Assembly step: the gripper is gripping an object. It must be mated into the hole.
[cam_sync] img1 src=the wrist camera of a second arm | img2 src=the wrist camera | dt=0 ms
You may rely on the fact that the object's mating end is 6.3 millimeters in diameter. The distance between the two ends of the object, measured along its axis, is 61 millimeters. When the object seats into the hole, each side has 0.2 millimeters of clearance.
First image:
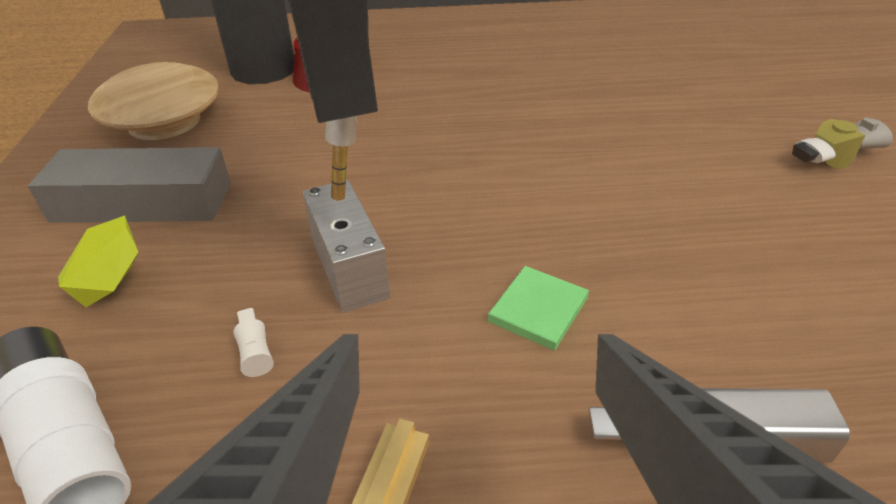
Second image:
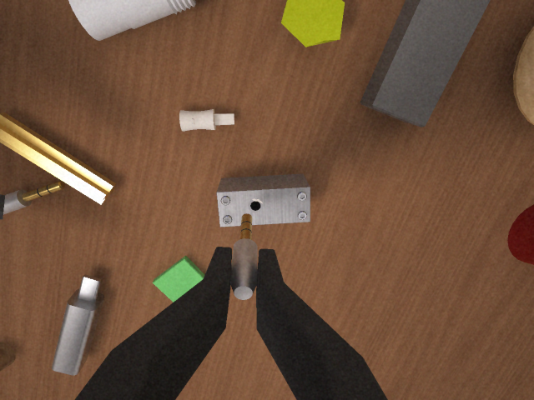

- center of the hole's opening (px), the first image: (341, 224)
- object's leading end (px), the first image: (338, 198)
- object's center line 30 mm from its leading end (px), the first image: (340, 138)
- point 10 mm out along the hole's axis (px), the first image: (338, 208)
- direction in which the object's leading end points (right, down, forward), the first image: [-0.14, 0.78, 0.61]
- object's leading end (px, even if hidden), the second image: (246, 217)
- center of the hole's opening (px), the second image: (255, 205)
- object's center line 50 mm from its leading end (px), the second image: (244, 274)
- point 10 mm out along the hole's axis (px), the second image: (255, 211)
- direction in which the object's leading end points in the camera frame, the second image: [-0.03, -0.49, 0.87]
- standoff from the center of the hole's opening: 19.2 mm
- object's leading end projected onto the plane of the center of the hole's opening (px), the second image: (247, 205)
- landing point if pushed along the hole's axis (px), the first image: (343, 231)
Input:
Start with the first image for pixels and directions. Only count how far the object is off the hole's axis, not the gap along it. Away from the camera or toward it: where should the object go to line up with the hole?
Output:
Away from it
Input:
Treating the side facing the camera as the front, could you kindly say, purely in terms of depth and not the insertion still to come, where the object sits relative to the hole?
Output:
In front of it
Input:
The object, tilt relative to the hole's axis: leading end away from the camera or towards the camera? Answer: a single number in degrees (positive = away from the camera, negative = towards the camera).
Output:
-1
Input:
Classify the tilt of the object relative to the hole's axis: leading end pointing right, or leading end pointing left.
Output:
left
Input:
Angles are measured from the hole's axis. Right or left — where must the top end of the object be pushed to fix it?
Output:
It must be pushed to the left.
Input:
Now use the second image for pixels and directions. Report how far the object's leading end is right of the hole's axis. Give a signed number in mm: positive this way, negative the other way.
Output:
-5.2
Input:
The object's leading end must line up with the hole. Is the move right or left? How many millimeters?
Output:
right, 5.2 mm
